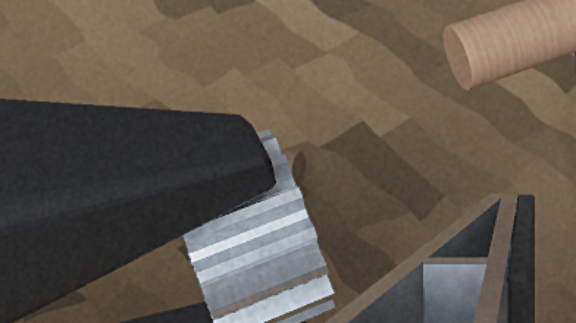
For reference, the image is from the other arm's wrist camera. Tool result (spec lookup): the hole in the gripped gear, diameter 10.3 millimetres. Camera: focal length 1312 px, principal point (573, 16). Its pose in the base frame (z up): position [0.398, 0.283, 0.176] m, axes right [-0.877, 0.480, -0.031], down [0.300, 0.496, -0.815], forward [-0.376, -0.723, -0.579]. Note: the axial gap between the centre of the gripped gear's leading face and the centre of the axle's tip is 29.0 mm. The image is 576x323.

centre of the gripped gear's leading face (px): (300, 218)
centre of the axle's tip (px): (457, 58)
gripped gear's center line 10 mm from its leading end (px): (228, 246)
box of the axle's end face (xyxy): [443, 26, 471, 90]
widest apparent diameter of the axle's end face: 68 px
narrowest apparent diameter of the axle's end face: 20 px
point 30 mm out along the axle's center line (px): (257, 126)
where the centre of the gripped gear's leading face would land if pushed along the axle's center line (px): (494, 145)
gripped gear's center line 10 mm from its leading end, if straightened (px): (228, 245)

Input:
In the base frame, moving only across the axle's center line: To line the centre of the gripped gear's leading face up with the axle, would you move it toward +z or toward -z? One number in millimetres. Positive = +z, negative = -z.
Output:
+8.5

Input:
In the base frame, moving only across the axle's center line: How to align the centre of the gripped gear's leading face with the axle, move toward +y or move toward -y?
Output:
-y

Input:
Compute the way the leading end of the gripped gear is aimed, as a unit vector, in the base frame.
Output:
[-1.00, 0.03, 0.05]

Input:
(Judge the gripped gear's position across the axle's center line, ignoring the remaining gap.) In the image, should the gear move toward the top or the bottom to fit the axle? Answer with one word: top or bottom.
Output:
top

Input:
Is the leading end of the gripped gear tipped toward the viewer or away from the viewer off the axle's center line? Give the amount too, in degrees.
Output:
3° toward

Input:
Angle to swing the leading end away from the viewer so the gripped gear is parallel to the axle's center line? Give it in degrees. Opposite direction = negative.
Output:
+3

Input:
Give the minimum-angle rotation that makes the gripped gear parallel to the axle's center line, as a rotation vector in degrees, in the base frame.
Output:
[0, -3, 2]

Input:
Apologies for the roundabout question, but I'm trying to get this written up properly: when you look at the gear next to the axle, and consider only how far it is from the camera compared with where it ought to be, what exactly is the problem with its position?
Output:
It's too close to the camera

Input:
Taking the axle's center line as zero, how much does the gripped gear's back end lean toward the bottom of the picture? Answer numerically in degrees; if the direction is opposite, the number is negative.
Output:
+1

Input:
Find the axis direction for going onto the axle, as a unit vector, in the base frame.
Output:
[-1.00, 0.00, 0.00]
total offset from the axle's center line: 14.0 mm
